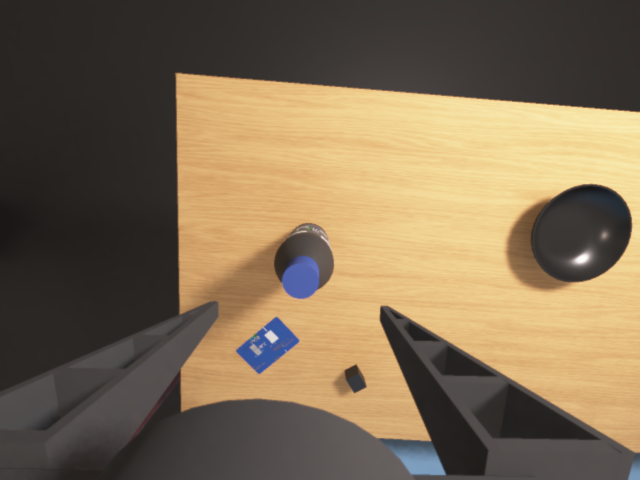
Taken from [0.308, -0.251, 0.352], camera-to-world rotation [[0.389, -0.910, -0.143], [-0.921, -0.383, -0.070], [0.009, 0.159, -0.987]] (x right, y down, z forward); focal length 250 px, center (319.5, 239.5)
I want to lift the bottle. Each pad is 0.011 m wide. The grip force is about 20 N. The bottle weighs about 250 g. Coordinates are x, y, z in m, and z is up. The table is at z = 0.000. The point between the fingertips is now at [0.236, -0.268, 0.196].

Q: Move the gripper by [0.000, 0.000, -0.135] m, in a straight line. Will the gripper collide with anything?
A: Yes
